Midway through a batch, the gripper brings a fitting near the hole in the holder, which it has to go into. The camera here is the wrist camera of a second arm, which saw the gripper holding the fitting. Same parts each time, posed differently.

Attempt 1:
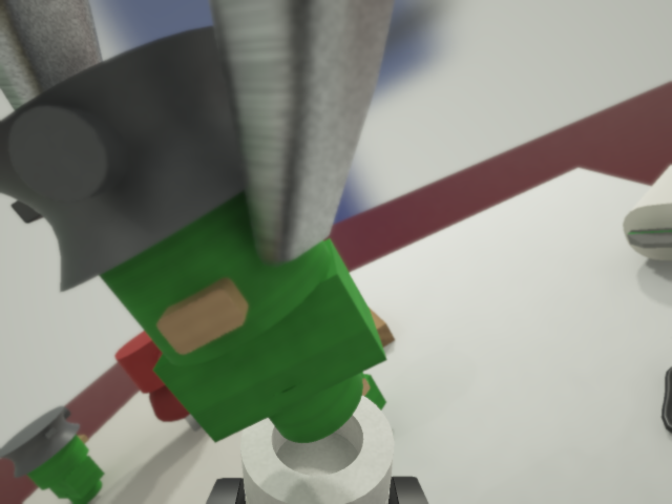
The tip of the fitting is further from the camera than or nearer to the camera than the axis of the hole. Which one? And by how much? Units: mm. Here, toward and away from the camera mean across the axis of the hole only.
3.3 mm nearer
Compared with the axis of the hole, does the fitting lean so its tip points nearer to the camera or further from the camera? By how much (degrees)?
1° nearer
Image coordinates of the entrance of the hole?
(317, 434)
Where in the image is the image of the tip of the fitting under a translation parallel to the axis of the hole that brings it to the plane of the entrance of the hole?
(321, 449)
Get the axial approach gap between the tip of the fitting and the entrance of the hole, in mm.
10.8

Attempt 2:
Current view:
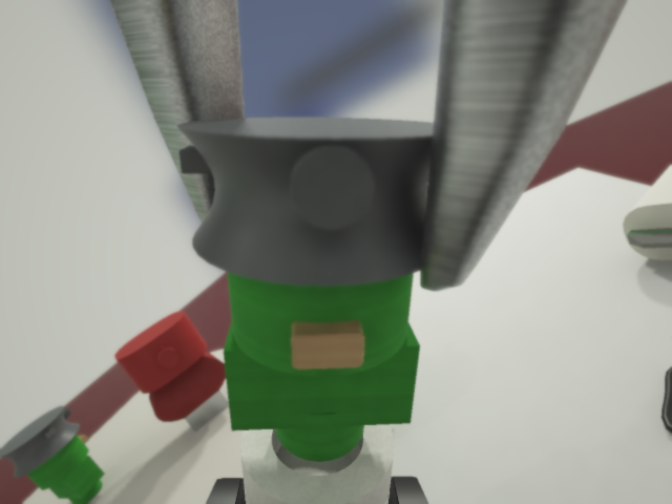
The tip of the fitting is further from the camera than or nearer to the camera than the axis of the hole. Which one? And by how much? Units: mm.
0.0 mm
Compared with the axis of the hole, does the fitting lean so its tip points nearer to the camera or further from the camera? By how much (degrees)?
0°
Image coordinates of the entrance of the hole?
(317, 434)
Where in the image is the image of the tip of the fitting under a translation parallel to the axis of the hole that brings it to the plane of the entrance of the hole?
(319, 434)
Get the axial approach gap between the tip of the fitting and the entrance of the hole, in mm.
2.4
